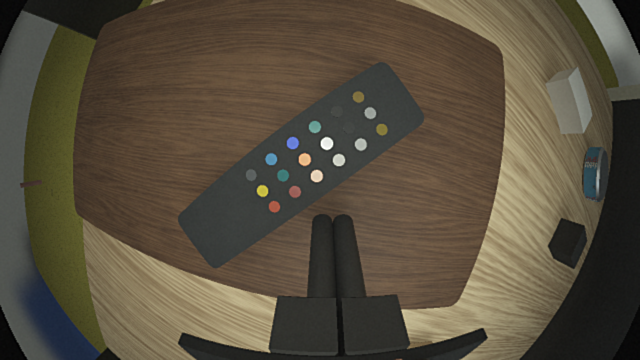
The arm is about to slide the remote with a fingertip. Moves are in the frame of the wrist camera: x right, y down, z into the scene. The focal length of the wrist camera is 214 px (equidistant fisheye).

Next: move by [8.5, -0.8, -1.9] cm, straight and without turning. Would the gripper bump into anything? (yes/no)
no
